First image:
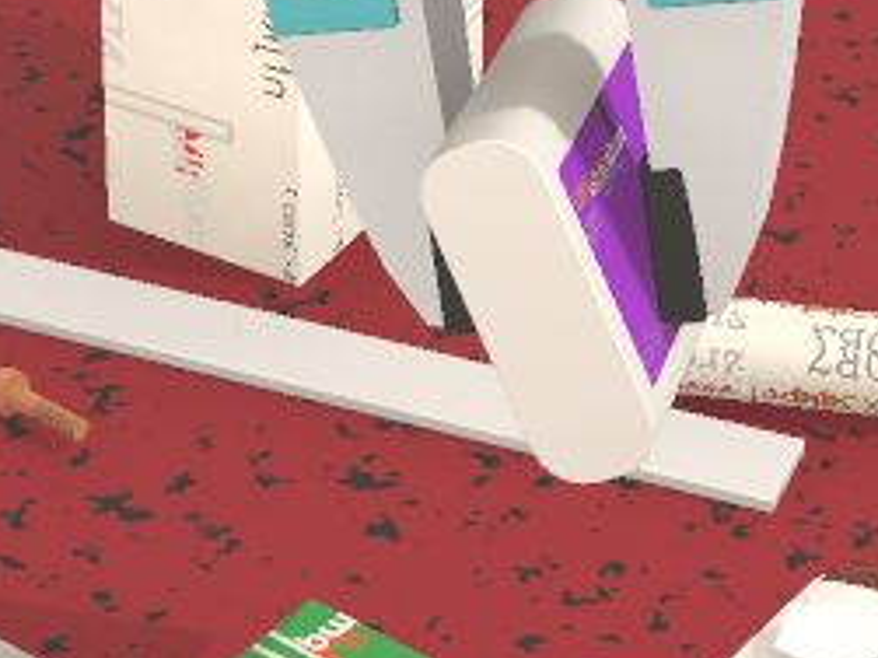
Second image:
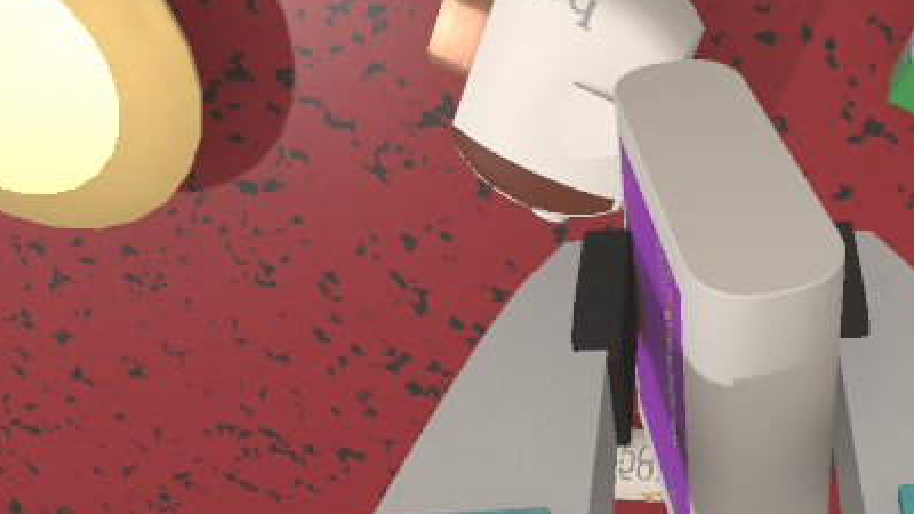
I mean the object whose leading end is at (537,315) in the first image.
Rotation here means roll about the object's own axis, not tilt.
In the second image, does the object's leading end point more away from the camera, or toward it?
Toward

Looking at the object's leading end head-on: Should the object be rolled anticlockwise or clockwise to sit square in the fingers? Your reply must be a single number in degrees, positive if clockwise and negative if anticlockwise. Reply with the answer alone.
14.8

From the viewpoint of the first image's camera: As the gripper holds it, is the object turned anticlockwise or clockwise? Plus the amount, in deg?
Anticlockwise, 14.8°

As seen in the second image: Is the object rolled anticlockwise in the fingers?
Yes
